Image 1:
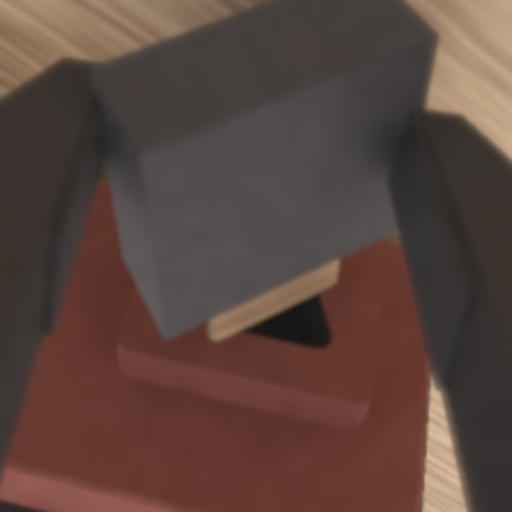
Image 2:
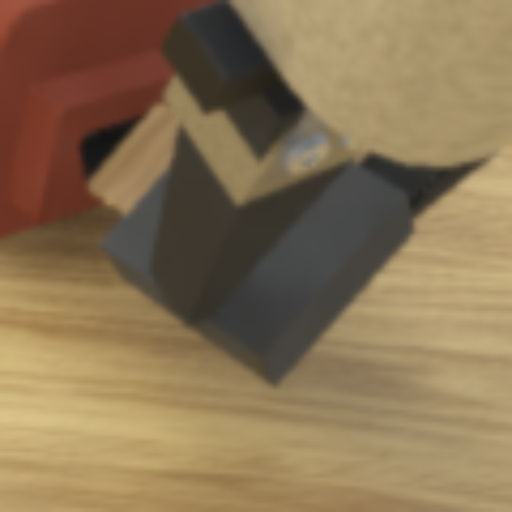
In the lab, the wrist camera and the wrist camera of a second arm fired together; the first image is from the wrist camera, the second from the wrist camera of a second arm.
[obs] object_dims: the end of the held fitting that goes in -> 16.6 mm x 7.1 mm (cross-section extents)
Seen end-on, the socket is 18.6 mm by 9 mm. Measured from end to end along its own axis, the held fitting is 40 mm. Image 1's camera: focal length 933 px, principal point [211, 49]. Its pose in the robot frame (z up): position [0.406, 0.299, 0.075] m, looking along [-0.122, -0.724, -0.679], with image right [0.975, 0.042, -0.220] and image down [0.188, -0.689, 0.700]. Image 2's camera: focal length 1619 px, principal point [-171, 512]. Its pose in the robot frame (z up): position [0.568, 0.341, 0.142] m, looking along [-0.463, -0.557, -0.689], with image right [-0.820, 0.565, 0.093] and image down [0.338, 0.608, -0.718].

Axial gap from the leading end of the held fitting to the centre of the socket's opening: 2 mm
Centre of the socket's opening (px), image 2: [122, 146]
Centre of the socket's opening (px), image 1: [257, 299]
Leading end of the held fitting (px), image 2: [128, 155]
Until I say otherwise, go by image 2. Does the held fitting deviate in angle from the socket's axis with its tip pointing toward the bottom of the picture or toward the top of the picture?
Down
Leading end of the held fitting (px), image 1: [262, 289]
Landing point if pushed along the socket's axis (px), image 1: [260, 297]
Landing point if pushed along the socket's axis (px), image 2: [120, 149]
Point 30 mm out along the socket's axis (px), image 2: [267, 251]
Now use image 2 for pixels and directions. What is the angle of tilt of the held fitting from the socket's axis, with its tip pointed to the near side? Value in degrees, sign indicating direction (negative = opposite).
4
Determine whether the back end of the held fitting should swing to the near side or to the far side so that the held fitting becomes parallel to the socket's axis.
Near side
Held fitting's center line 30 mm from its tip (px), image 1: [265, 122]
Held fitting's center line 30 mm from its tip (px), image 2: [284, 257]
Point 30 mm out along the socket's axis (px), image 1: [281, 142]
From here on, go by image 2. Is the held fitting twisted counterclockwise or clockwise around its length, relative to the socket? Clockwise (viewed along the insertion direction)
Counterclockwise
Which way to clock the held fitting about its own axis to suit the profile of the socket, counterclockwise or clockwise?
Clockwise
